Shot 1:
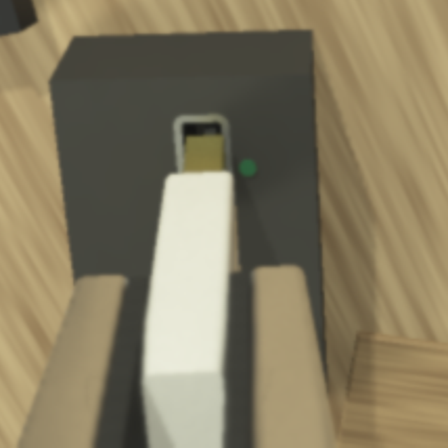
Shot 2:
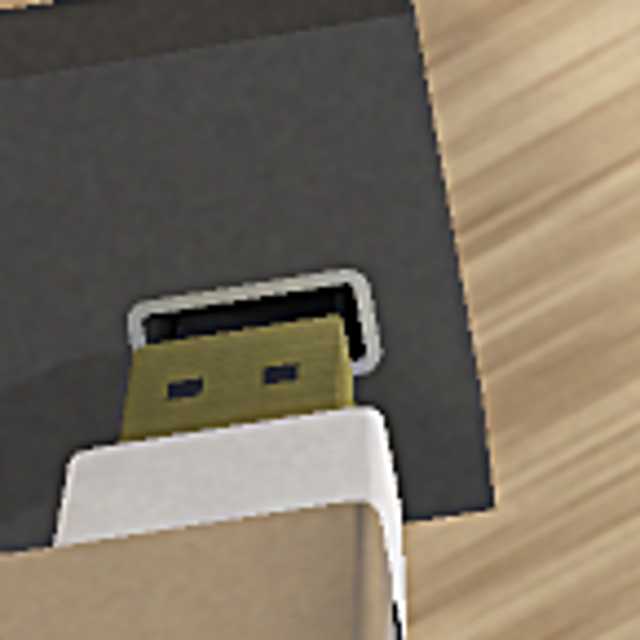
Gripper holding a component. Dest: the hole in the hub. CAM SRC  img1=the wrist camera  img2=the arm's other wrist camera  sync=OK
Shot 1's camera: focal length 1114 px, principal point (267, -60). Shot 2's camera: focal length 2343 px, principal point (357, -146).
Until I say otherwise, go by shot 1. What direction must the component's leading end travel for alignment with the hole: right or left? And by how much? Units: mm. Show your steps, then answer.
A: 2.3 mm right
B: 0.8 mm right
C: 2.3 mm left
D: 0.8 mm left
Tip at (208, 180), hole at (204, 167)
Gap along the axis ≈ 1.8 mm
Pushed straight in, it lands at (210, 172)
Its miss has a component of 6.4 px right
Scale that way ≈ 8.27 px/mm
Offset = 6.4 / 8.27 = 0.8 mm
=> D
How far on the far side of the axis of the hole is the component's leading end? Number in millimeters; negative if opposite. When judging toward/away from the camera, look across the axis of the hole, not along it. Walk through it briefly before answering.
Shot 1: tip at (208, 180), hole at (204, 167)
Shot 2: tip at (244, 363), hole at (254, 337)
Let g be the gap along the axis, d the offset away from shot 1's camera, and s the offset to the right in shot 1
s ≈ 0.8 mm
In shot 1 it looks 1.3 mm out along the axis: 0.51 g + 0.86 d = 1.3
In shot 2 it looks -0.5 mm across the axis (right is positive): -1.0 d + 0.02 s = -0.5
Solving: g = 1.7 mm, d = 0.5 mm
=> +0.5
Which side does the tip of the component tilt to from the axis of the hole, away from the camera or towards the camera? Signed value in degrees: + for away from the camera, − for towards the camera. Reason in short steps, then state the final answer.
If it were straight, the component would be seen about 31° from end-on
It's seen about 30° from end-on
Its tail end leans 31 - 30 = 1° towards the camera, so its tip points away from the camera
=> +1
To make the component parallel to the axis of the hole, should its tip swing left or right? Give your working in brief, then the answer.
Tip at (208, 180)
30 mm back along its center line: (196, 345)
If it were straight, that would be at (176, 345)
The difference has a component of 19.5 px right
At about 10.64 px/mm, that's 19.5 / 10.64 = 1.8 mm
Its tail end leans asin(1.8 / 30) = 3° that way, so its tip points left
=> right
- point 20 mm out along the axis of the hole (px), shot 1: (184, 265)
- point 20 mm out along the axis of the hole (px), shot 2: (238, 521)
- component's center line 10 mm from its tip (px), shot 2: (237, 461)
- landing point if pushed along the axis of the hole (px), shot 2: (245, 349)
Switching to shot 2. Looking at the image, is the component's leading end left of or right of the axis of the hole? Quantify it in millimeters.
0.5 mm left
